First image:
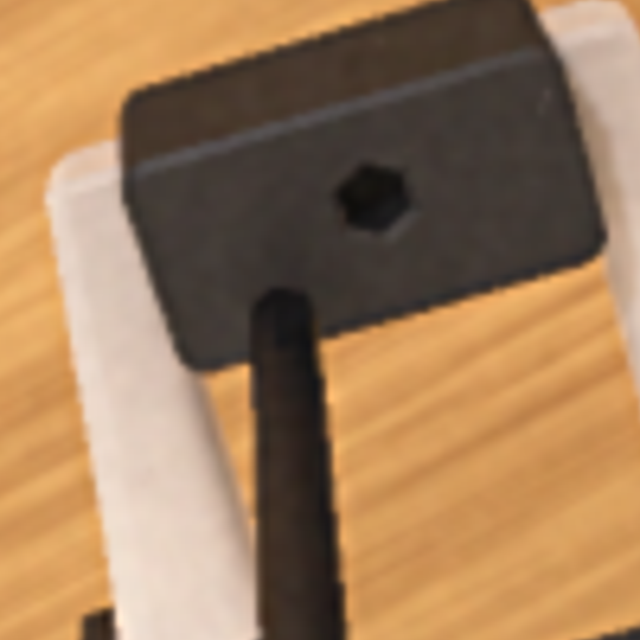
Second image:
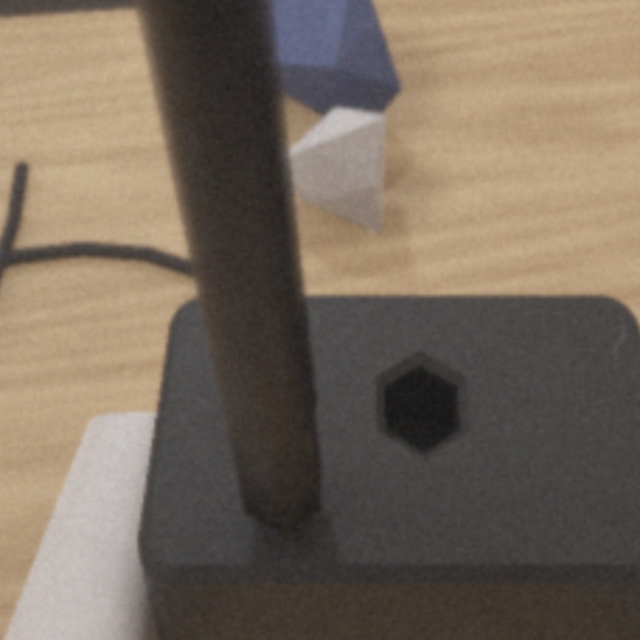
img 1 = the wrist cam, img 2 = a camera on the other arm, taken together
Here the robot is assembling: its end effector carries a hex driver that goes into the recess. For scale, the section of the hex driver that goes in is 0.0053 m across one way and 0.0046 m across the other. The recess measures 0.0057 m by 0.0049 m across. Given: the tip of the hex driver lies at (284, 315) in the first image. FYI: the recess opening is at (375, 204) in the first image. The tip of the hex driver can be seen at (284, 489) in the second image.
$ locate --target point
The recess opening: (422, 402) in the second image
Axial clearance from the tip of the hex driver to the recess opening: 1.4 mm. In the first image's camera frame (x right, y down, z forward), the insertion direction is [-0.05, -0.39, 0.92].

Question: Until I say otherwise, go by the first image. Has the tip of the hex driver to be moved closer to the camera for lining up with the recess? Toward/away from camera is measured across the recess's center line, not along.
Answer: Yes

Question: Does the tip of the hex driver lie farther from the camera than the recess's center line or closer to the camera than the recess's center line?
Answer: Farther

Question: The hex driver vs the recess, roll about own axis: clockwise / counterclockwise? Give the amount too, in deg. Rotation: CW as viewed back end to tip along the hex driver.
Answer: Counterclockwise, 2 deg

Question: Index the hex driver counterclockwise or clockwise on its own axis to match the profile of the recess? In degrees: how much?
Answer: Clockwise, 2 deg

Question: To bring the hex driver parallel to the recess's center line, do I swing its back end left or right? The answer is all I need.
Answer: Right

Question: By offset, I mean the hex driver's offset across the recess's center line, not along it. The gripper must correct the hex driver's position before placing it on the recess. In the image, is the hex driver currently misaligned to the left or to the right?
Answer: To the left

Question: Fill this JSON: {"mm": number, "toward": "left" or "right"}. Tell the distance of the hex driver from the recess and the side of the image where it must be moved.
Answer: {"mm": 8.2, "toward": "right"}

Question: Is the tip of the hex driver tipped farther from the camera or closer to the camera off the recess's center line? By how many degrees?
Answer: Closer, 1 deg

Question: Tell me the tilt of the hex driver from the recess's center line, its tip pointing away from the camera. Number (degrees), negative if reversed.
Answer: -1
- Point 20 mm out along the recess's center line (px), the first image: (407, 326)
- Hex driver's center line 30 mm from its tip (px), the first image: (297, 536)
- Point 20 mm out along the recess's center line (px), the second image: (435, 211)
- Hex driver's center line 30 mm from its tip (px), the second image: (232, 169)
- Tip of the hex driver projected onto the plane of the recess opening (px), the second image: (284, 500)
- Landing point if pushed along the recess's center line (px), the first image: (282, 306)

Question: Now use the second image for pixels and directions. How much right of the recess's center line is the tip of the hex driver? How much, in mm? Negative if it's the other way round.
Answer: -8.7

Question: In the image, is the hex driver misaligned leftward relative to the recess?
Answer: Yes
